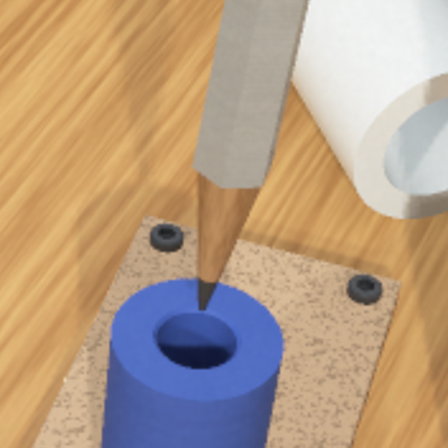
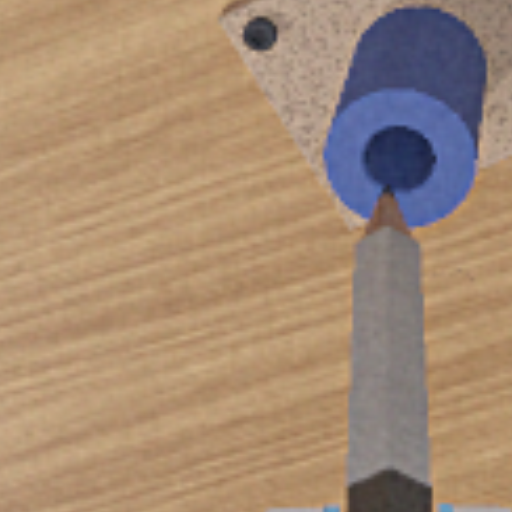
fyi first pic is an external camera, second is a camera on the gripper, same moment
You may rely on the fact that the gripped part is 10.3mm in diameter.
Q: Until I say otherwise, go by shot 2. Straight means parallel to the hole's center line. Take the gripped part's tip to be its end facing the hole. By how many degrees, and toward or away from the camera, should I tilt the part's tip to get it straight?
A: 2 degrees, toward the camera.

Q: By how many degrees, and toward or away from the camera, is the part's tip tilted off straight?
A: 2 degrees, away from the camera.

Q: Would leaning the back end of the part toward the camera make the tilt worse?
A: Yes

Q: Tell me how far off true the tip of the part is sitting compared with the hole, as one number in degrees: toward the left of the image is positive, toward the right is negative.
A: 6°

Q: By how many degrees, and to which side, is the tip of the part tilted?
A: 6° to the left

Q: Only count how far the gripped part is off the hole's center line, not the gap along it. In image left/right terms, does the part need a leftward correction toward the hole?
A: No

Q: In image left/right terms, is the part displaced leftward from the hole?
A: Yes

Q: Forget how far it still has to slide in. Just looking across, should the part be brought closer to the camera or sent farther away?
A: closer
